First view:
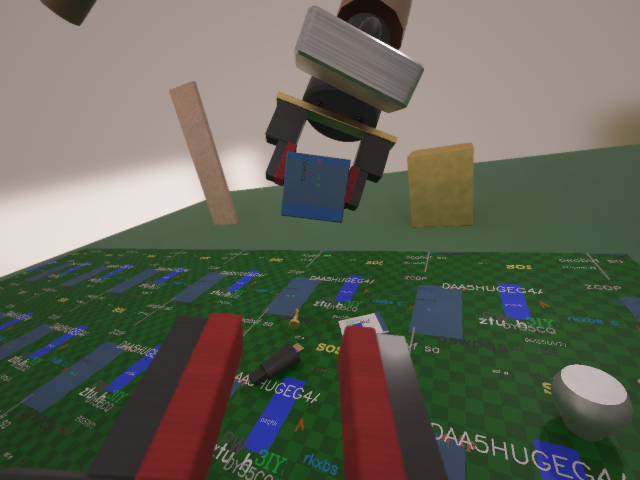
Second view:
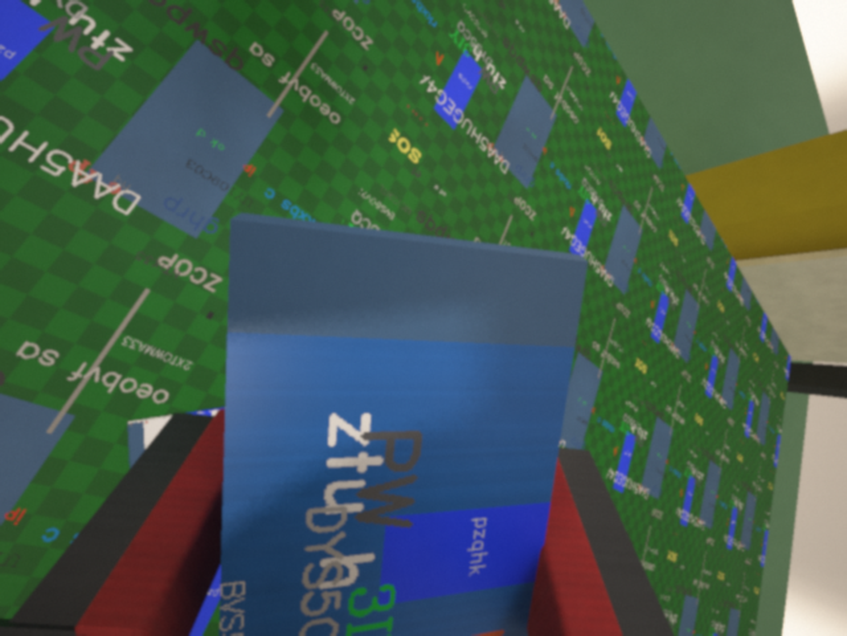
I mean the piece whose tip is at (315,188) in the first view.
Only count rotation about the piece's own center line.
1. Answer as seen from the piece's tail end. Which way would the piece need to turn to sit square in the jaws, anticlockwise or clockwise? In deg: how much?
12.6° anticlockwise

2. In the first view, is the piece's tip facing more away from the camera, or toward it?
Toward
